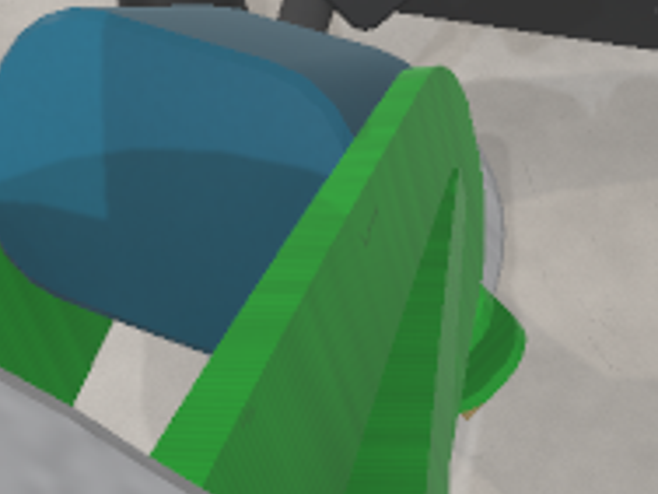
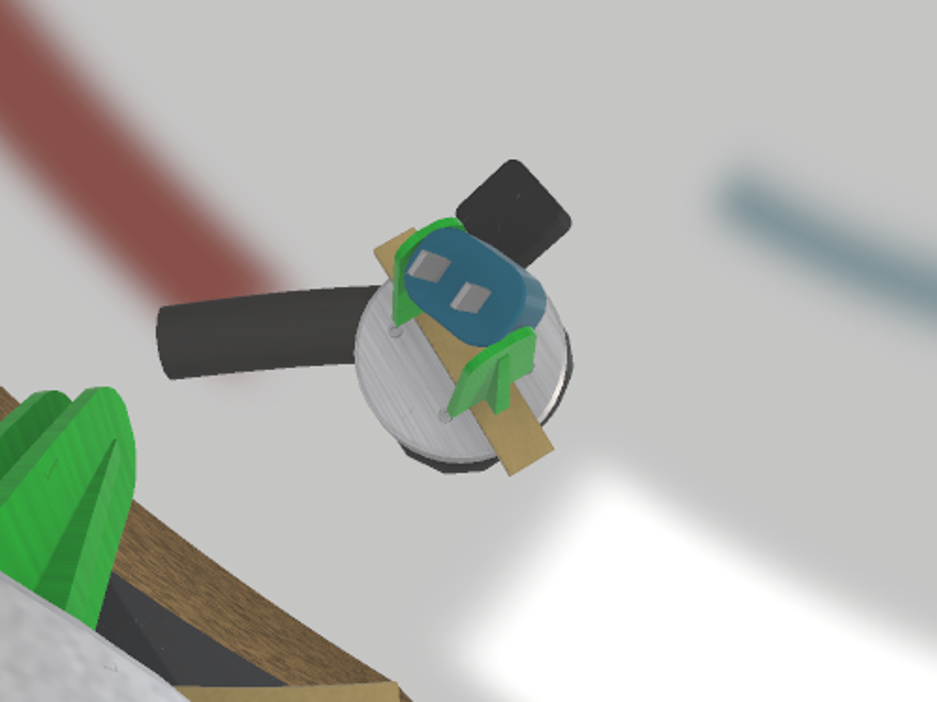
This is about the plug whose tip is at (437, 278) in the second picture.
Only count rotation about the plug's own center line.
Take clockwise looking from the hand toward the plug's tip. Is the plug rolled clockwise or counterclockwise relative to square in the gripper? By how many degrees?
19 deg clockwise

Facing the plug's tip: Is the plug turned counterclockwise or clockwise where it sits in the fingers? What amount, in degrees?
19 deg counterclockwise

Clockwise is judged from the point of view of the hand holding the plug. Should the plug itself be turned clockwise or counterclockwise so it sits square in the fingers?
counterclockwise

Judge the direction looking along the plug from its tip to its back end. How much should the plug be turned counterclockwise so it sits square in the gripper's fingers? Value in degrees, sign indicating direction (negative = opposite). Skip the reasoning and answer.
-19
